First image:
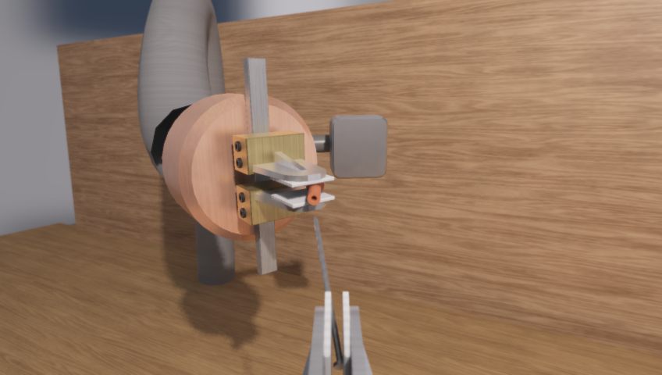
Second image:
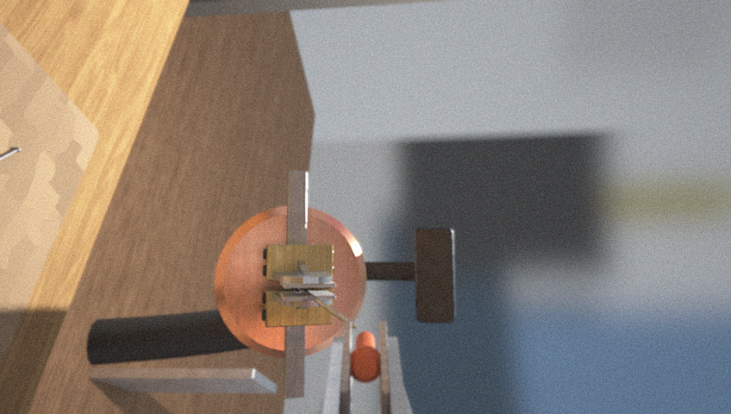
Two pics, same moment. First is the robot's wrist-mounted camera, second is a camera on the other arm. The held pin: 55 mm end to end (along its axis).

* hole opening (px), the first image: [313, 198]
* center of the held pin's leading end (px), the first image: [314, 215]
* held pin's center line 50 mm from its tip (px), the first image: [337, 348]
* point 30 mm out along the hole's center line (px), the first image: [311, 224]
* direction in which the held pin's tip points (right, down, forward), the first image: [-0.16, -0.68, 0.72]
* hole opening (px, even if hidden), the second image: [365, 340]
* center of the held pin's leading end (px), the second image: [357, 328]
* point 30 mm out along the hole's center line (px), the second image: [365, 320]
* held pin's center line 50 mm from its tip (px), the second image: [301, 289]
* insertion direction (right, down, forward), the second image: [0.00, -0.06, -1.00]
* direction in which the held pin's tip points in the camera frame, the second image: [0.48, 0.08, -0.87]
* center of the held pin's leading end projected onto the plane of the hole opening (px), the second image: [356, 338]
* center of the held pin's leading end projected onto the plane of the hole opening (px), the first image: [315, 205]
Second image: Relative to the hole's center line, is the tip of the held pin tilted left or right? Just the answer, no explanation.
right
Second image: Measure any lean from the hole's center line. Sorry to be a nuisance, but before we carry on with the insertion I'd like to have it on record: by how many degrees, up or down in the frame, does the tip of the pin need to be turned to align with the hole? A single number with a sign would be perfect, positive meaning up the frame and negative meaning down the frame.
+8°
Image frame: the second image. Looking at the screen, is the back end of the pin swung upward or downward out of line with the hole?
upward
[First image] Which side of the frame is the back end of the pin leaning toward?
Right
